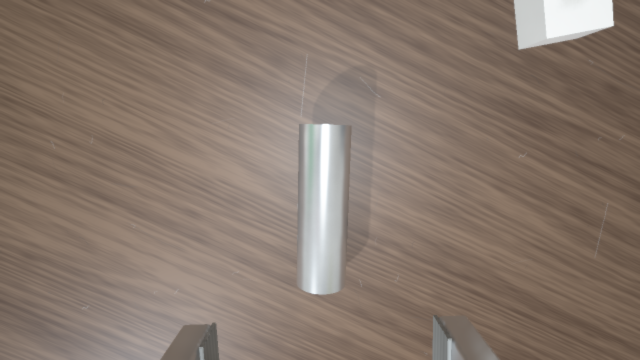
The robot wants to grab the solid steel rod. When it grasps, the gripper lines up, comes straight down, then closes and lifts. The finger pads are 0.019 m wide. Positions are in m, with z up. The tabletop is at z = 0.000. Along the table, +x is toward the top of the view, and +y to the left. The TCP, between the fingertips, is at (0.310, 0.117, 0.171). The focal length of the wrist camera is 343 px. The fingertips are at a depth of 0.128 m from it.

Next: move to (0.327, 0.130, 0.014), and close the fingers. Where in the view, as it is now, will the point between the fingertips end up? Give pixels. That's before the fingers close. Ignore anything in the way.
(305, 204)

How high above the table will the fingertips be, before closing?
0.014 m

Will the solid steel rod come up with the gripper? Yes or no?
Yes

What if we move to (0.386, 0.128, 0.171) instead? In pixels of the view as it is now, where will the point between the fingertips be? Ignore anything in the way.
(295, 135)

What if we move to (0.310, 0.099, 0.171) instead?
(373, 341)
